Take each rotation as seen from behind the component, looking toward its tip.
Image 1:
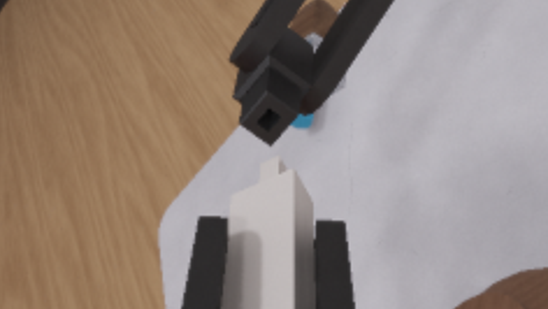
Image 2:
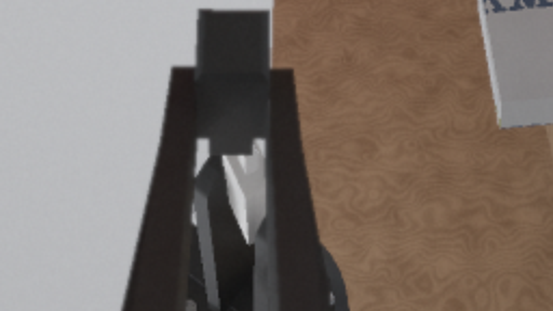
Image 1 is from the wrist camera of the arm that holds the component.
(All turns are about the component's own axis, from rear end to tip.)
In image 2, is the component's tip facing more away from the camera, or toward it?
Toward

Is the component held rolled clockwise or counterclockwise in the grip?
Counterclockwise
